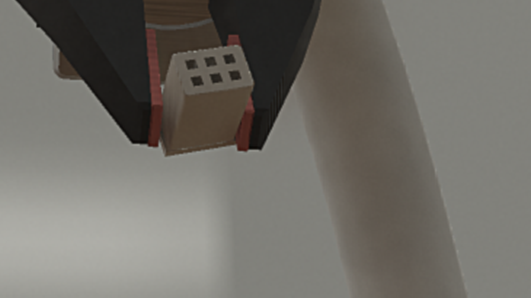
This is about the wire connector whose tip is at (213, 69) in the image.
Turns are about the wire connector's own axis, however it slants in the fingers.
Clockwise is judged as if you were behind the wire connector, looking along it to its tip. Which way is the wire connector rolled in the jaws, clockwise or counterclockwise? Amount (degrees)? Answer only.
clockwise, 15 deg
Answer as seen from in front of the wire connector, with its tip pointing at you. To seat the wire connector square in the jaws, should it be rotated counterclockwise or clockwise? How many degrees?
clockwise, 15 deg
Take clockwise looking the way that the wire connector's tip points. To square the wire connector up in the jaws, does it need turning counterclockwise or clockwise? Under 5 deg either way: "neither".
counterclockwise
